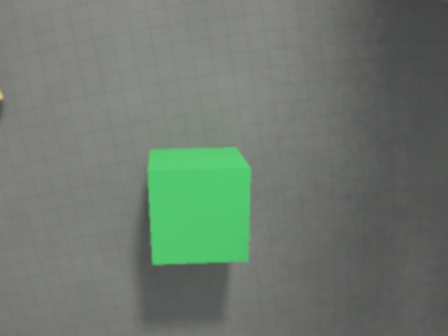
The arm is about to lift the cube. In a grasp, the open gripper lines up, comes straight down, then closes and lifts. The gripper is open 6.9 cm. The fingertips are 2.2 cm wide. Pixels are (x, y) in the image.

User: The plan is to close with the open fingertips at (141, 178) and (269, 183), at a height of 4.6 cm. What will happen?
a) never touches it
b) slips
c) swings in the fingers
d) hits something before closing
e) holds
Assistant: e
